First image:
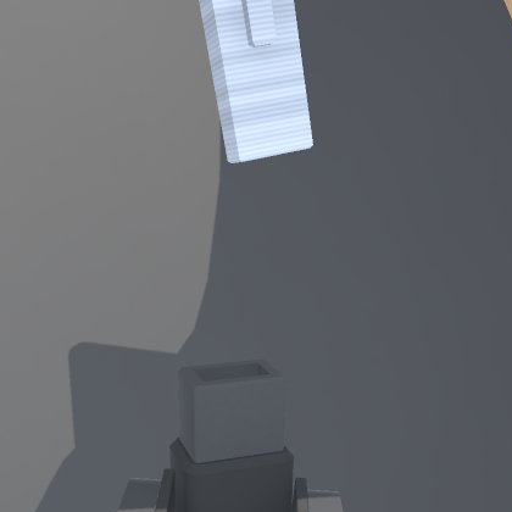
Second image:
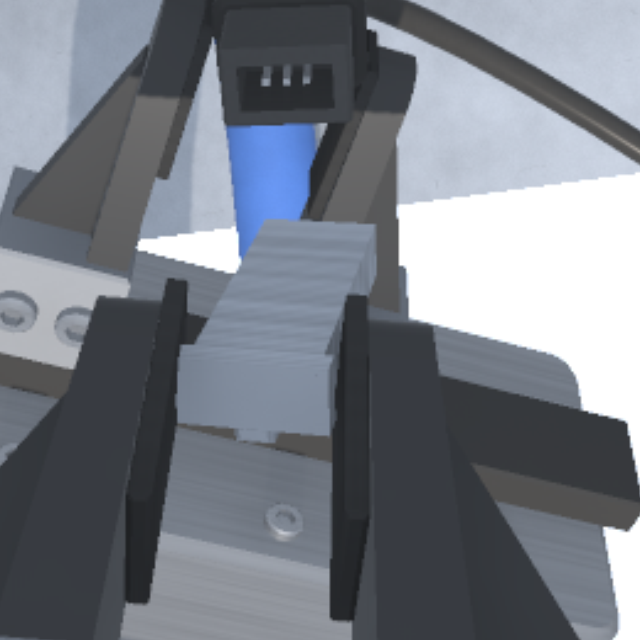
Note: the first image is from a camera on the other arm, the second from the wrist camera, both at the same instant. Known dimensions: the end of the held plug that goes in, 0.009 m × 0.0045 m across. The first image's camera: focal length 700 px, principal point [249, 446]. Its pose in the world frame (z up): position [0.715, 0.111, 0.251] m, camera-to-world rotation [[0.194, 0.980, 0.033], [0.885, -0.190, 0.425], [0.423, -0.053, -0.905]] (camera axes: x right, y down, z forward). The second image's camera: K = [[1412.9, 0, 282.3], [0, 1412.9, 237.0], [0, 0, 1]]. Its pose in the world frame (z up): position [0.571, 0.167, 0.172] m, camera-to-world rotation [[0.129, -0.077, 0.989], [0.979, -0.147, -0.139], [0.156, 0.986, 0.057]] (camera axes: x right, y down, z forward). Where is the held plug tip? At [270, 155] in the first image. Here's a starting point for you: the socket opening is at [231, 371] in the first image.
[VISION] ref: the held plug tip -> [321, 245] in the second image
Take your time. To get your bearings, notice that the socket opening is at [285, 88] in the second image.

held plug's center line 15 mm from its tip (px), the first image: [247, 7]
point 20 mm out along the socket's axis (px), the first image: [232, 214]
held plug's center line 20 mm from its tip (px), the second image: [265, 366]
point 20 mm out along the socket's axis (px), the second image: [275, 186]
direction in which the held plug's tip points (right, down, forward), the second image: [0.22, -0.41, 0.88]
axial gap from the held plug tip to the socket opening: 0.0267 m
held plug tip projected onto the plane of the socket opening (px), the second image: [327, 104]
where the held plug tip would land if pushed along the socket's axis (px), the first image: [264, 373]
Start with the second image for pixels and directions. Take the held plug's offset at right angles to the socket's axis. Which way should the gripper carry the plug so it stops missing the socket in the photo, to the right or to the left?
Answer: It should carry it to the left.
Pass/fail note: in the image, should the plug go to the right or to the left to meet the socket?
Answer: To the left
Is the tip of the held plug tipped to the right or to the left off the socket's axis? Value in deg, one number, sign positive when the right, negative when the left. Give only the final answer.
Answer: 10
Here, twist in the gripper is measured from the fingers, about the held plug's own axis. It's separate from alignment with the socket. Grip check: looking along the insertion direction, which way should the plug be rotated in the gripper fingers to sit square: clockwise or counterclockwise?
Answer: Clockwise
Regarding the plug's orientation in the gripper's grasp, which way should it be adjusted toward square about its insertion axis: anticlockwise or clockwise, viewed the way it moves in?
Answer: Clockwise
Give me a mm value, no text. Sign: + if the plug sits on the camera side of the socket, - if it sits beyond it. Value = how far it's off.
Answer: -1.4
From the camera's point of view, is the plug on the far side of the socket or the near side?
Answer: The far side
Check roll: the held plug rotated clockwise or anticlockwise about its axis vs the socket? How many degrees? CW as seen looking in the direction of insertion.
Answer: 0°
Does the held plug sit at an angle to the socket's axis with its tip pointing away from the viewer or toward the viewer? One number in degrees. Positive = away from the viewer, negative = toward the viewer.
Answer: 5
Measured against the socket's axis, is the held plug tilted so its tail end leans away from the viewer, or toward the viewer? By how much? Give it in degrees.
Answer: toward, 5°
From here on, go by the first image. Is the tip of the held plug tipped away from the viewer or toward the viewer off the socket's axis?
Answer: toward
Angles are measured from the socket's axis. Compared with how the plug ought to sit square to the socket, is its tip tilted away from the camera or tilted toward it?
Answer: Toward it
